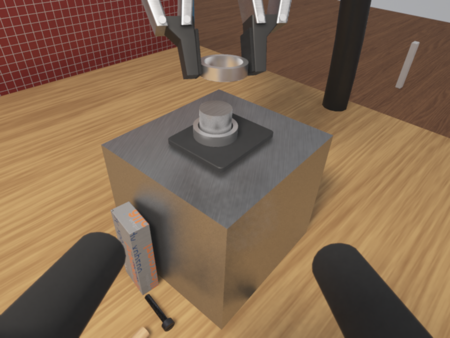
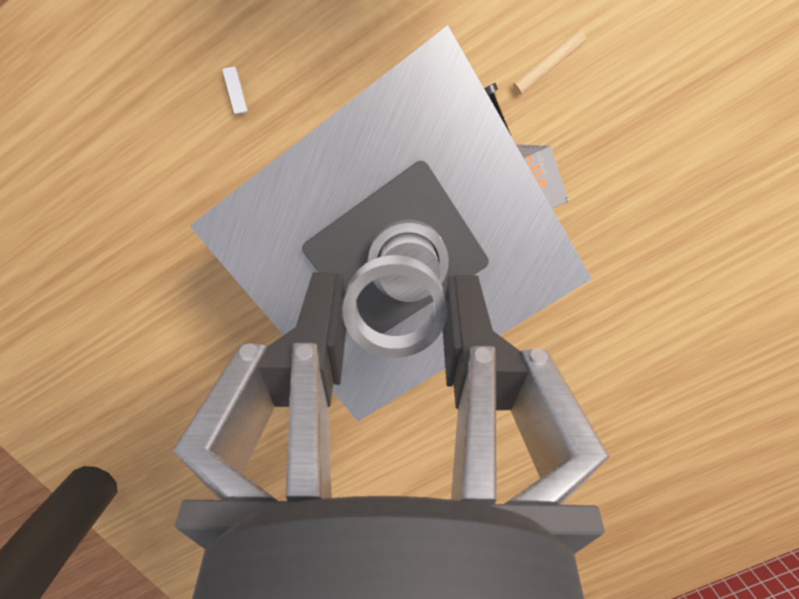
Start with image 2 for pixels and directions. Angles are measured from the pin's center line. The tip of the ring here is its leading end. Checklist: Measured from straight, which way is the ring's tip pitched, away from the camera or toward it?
The tip is pitched 4° toward the camera.

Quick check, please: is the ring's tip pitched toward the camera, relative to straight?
Yes

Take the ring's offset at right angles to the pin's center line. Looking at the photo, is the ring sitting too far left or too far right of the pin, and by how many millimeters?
Too far left, 5.9 mm

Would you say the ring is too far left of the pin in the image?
Yes

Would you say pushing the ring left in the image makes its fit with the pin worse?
Yes

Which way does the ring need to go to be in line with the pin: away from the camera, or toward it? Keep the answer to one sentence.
It needs to go toward the camera.

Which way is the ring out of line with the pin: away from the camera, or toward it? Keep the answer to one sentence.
It is out of line away from the camera.
